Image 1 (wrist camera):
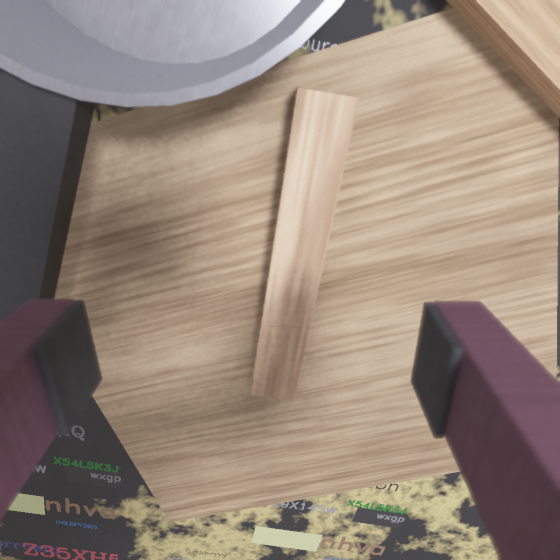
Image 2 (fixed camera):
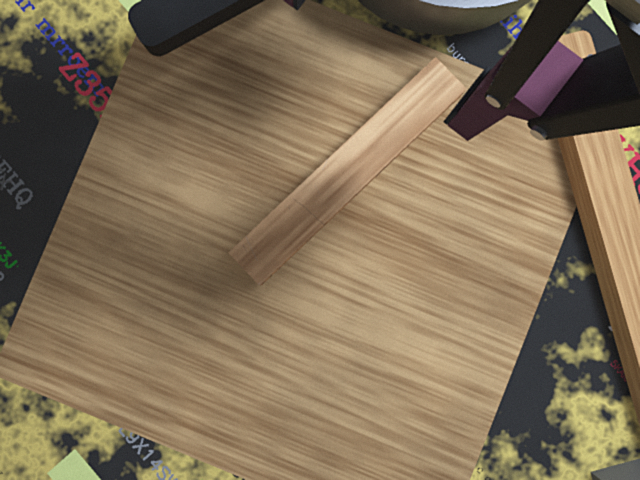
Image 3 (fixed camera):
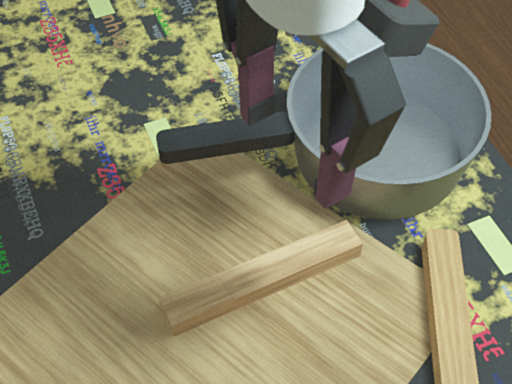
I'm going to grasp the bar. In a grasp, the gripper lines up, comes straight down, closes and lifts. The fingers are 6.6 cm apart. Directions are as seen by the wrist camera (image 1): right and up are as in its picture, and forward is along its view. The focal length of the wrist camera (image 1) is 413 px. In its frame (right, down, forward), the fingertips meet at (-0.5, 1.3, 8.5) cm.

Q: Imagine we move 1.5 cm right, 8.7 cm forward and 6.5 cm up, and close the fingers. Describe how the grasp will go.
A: It's held firmly, and lifts cleanly.
